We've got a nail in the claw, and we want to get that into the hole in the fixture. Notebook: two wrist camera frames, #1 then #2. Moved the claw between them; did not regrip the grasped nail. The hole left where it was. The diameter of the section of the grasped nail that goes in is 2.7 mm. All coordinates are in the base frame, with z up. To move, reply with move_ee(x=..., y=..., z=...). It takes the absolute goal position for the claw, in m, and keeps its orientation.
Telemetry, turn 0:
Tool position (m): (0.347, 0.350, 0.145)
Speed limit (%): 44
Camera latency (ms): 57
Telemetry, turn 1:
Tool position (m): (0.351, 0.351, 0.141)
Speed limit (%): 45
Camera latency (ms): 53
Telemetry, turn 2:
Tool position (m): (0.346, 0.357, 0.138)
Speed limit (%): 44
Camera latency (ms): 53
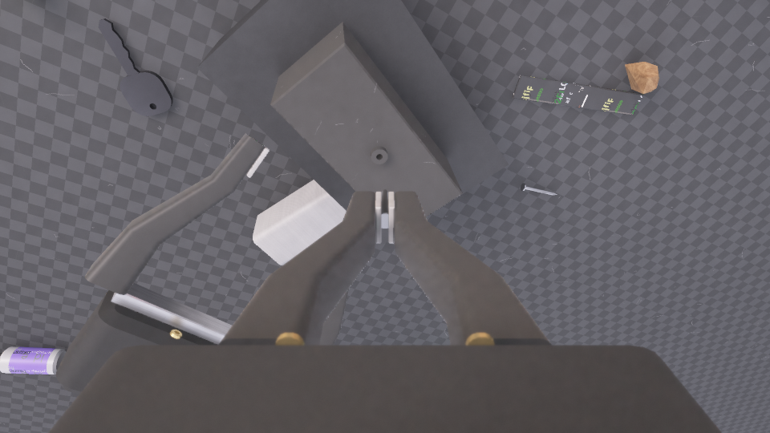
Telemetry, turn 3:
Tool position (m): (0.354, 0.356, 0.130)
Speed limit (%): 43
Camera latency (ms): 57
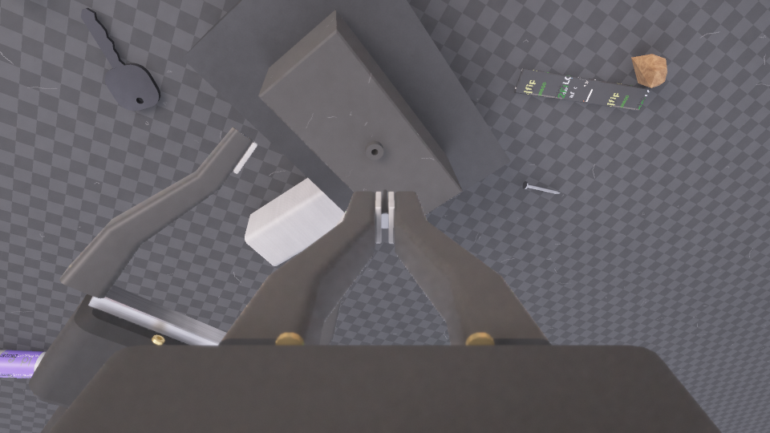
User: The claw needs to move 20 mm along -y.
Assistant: move_ee(x=0.354, y=0.336, z=0.130)
